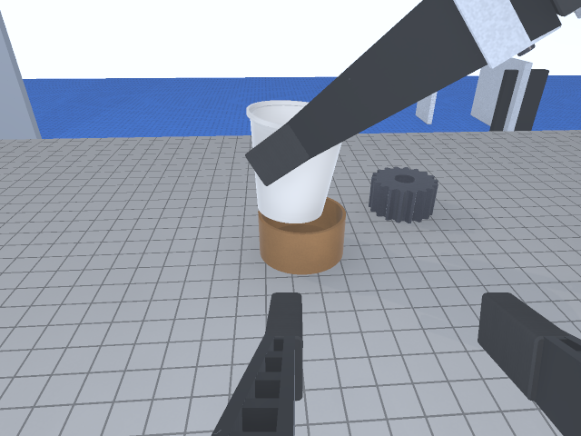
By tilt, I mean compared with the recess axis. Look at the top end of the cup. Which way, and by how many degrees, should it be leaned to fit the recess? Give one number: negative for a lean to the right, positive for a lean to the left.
+5°
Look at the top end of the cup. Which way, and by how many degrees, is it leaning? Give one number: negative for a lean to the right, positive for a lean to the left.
-5°
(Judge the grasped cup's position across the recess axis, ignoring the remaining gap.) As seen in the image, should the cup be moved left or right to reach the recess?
Right
